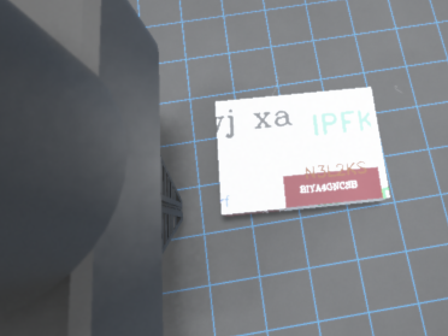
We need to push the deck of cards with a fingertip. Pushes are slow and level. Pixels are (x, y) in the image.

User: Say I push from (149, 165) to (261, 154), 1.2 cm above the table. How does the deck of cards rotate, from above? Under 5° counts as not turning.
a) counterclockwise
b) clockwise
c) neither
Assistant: c
